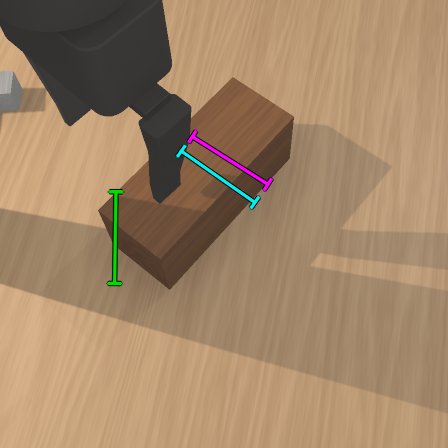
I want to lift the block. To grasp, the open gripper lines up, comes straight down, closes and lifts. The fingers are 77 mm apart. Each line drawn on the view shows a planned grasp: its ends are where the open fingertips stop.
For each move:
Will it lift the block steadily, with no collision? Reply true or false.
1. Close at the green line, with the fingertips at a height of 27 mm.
false
